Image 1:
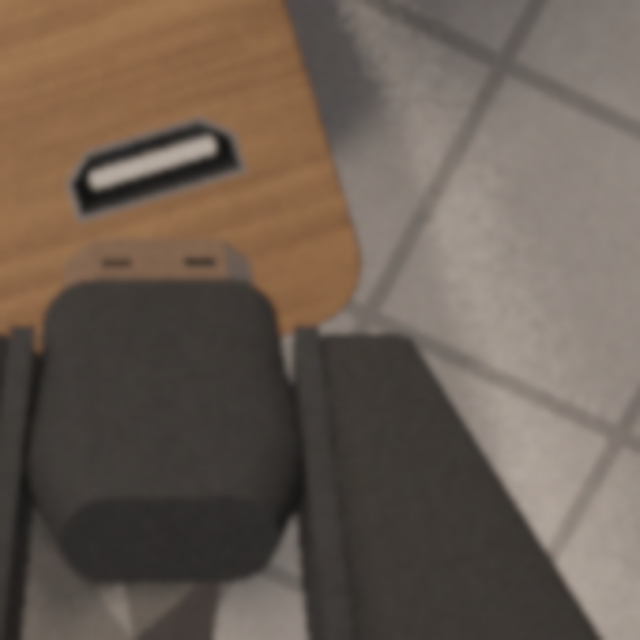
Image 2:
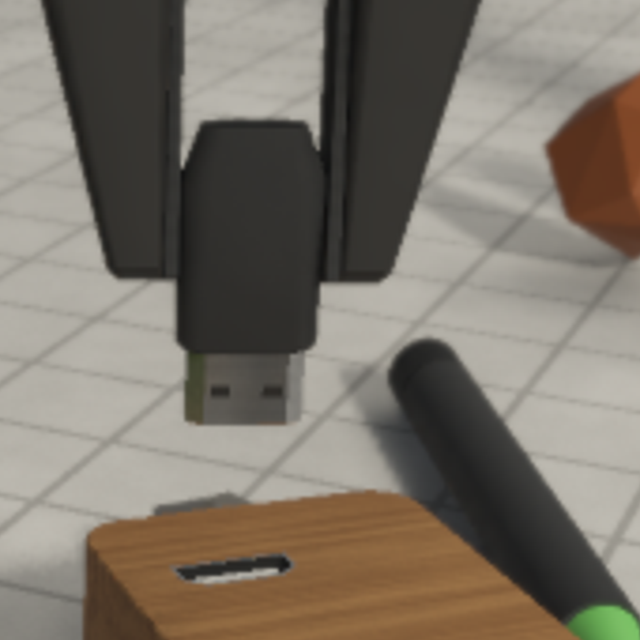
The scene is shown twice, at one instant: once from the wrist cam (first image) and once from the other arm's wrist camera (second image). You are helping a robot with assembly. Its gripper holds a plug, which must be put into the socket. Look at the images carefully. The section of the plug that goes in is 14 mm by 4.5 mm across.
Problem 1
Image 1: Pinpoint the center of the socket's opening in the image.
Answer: (152, 165)
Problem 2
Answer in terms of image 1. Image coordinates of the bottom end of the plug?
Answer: (157, 265)
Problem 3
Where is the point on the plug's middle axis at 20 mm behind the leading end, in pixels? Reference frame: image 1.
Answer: (163, 407)
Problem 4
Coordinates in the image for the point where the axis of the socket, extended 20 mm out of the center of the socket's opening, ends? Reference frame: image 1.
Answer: (152, 255)
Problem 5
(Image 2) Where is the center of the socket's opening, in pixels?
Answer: (236, 569)
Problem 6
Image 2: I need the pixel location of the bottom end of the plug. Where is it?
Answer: (242, 420)
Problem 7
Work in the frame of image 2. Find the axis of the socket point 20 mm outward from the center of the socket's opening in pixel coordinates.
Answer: (247, 416)
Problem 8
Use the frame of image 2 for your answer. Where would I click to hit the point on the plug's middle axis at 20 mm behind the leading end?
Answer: (249, 250)
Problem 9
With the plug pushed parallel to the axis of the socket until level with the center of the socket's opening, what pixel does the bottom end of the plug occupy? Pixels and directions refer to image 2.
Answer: (233, 565)
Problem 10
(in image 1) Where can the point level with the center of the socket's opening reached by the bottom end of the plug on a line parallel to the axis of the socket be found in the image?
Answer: (156, 179)
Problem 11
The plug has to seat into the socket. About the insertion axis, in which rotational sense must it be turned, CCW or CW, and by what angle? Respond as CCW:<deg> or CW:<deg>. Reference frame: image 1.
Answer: CCW:17
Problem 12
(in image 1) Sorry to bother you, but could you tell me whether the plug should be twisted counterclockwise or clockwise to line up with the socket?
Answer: Counterclockwise
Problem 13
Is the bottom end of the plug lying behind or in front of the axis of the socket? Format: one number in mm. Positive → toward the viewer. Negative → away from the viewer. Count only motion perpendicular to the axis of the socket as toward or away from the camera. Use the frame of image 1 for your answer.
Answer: -1.2
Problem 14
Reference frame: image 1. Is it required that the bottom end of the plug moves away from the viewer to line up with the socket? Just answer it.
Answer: no
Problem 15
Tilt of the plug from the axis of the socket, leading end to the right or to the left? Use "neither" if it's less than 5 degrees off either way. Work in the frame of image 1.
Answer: neither
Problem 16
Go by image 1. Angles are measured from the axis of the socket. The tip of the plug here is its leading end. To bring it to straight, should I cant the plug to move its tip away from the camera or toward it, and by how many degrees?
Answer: Tip away from the camera, 3°
